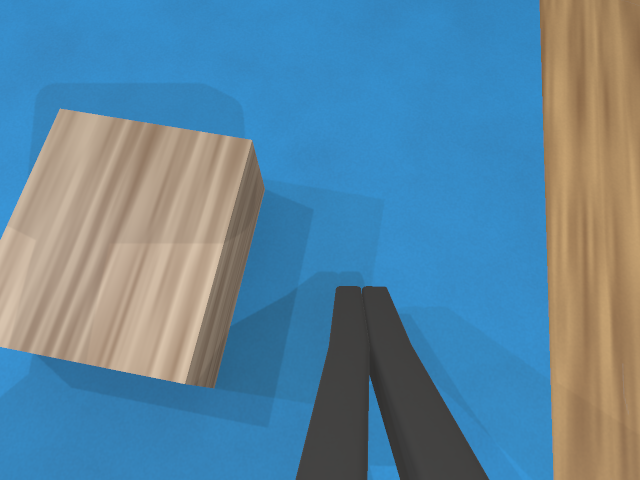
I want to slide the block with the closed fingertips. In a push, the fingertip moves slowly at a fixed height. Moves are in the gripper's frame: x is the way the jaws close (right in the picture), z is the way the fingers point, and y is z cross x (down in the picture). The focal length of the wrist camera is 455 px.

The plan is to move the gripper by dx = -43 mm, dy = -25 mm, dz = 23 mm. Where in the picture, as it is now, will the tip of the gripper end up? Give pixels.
[199, 179]

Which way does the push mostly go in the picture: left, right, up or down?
left

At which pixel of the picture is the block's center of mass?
[138, 250]

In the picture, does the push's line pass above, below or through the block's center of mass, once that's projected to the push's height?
Above it

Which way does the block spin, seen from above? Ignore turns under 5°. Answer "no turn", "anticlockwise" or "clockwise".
anticlockwise
